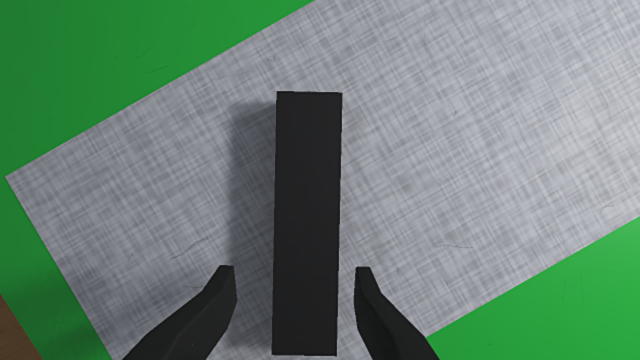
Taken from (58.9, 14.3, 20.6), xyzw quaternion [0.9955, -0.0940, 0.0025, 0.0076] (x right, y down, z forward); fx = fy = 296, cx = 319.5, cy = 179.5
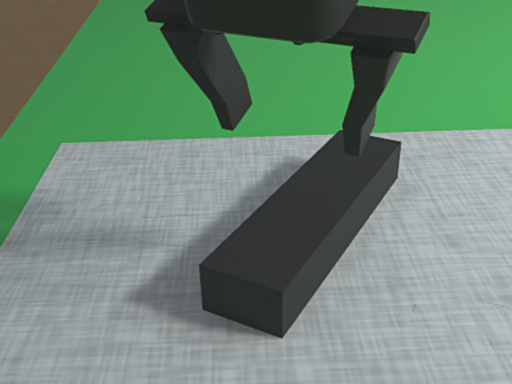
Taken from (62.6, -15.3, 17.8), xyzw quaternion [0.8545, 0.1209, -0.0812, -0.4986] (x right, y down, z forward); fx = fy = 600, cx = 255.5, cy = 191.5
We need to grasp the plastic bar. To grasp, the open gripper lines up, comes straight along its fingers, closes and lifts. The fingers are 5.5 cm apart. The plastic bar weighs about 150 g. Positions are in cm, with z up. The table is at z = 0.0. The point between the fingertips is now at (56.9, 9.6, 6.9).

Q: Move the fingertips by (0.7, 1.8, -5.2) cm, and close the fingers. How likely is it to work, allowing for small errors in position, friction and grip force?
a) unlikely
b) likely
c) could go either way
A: b

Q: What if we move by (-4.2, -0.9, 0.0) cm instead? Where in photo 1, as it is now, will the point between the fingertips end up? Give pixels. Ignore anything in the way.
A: (209, 321)

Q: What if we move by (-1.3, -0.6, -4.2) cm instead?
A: (280, 273)

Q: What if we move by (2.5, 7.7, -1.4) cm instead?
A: (317, 117)
